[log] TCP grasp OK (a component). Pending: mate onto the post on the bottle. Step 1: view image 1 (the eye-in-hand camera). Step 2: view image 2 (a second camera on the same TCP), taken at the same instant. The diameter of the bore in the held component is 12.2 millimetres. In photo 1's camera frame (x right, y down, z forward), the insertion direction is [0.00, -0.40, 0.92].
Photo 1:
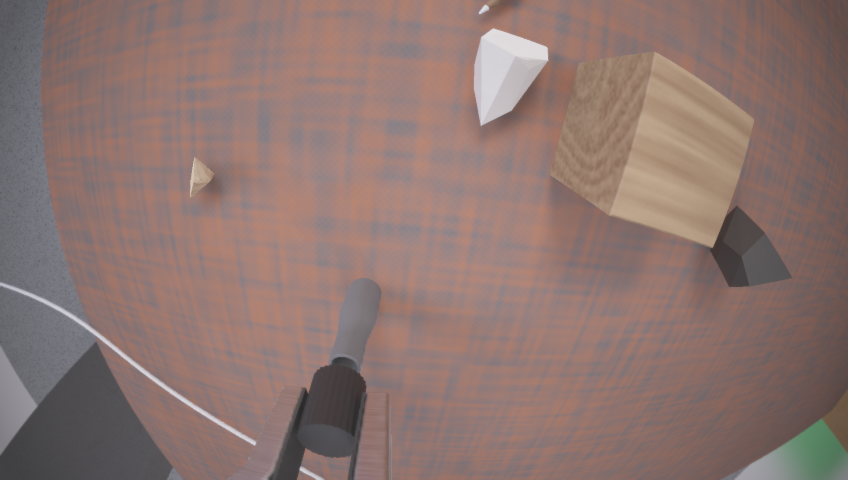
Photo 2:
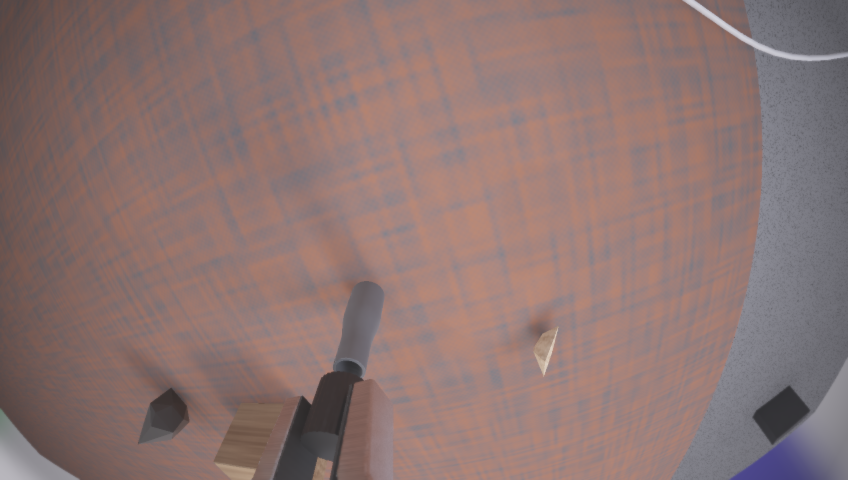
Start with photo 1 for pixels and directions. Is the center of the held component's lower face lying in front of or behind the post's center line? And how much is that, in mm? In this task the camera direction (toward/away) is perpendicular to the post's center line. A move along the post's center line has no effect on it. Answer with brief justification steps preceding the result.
Photo 1: leading end at (339,383), post at (344,366)
Photo 2: leading end at (345,389), post at (349,370)
Let g be the gap along the axis, d the offset away from photo 1's camera, and s the offset to the right in photo 1
s ≈ -0.2 mm
In photo 1 it looks 5.6 mm out along the axis: 0.73 g + 0.69 d = 5.6
In photo 2 it looks 6.2 mm out along the axis: 0.73 g - 0.63 d + 0.26 s = 6.2
Solving: g = 8.1 mm, d = -0.5 mm
Answer: 0.5 mm in front
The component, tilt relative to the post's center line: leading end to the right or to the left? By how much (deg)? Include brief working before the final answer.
Leading end at (339,383)
20 mm back along its center line: (329,435)
If it were straight, that would be at (326,435)
The difference has a component of 2.5 px to the right
At about 3.74 px/mm, that's 2.5 / 3.74 = 0.7 mm
Its back end leans asin(0.7 / 20) = 2° that way, so its leading end points to the left
Answer: 2° left
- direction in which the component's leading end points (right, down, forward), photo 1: [-0.04, -0.39, 0.92]
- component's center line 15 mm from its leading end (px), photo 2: (335,427)
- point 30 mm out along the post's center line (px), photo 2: (331,445)
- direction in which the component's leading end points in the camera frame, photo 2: [0.03, -0.42, 0.91]
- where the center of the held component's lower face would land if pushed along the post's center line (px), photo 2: (349,371)
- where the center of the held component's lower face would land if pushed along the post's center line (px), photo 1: (344,365)
